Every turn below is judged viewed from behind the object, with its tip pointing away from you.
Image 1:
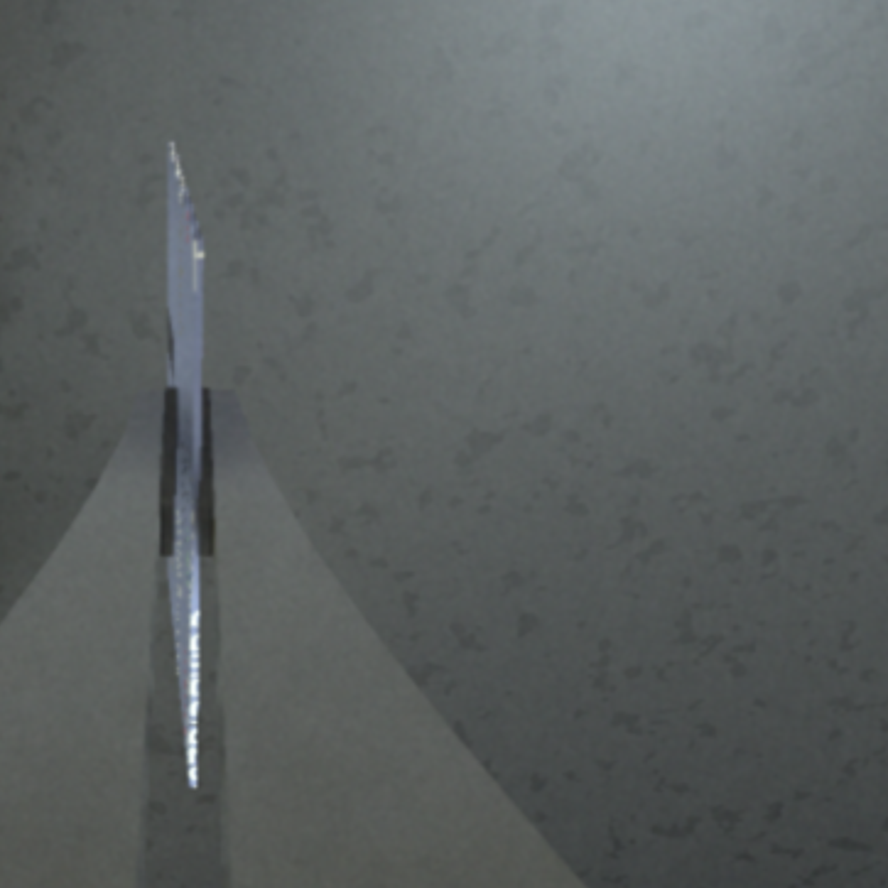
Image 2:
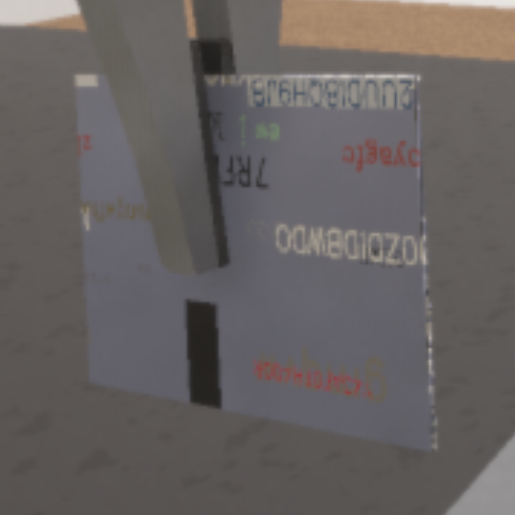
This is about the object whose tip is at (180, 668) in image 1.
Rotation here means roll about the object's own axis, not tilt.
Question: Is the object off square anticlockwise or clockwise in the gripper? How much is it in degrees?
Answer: 5° anticlockwise
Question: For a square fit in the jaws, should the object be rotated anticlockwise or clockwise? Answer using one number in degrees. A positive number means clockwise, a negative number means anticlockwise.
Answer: 5
